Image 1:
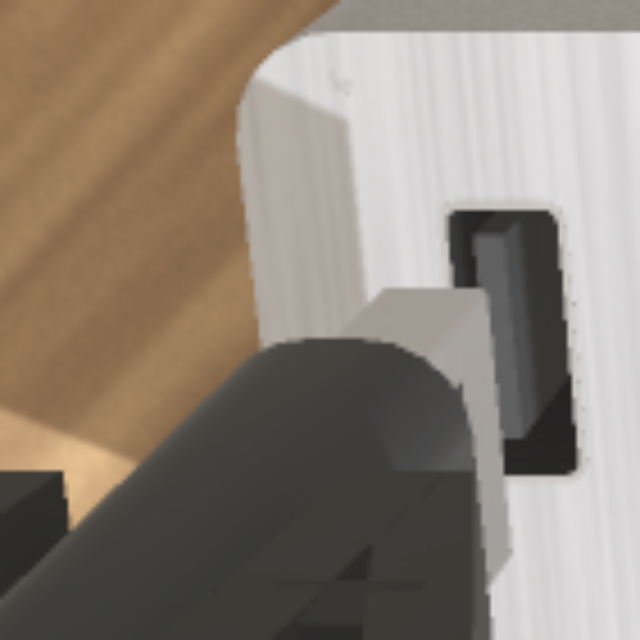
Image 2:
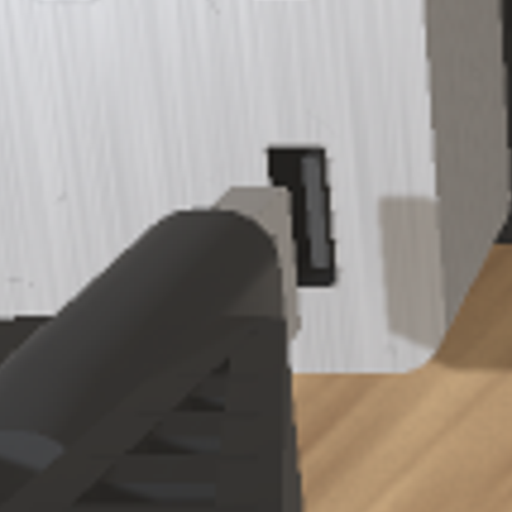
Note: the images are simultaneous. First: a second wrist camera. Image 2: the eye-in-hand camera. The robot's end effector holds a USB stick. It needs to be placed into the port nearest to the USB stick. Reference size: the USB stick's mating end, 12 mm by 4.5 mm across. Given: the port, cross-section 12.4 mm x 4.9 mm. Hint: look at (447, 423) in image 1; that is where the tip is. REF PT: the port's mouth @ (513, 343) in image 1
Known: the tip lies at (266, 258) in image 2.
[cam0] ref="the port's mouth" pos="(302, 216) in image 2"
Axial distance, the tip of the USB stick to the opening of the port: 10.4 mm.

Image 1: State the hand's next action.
It's lined up and straight, so guide it straight in.
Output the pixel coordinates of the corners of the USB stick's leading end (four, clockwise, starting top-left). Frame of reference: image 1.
(379, 286), (488, 286), (514, 556), (408, 556)
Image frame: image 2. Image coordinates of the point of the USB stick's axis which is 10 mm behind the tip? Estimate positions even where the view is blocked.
(228, 303)
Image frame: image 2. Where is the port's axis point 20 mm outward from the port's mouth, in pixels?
(229, 300)
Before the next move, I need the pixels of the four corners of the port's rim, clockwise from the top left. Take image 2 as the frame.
(265, 144), (325, 144), (338, 286), (279, 286)
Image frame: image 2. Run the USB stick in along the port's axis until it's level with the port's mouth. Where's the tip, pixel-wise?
(302, 217)
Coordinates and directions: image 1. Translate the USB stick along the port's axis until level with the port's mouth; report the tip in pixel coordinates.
(513, 342)
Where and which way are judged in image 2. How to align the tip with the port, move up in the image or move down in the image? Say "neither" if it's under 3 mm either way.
neither
